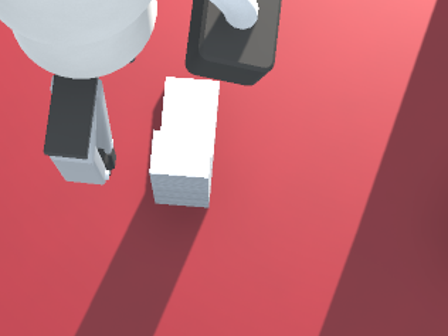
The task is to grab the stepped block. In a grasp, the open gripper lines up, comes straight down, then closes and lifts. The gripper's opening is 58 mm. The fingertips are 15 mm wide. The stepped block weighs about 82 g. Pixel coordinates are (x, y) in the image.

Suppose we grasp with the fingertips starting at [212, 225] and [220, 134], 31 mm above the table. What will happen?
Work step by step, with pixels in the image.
Way in: clear.
The fingers overlap it by 44 mm from their tips.
Width at the pads: 26 mm
Once gripped, the pads press on it head-on.
Weight: about 82 g
Center of mass: [184, 157], 20 mm horizontally from the middle of where it's gripped
The pads can hold that.
Answer: It's held firmly, and lifts cleanly.
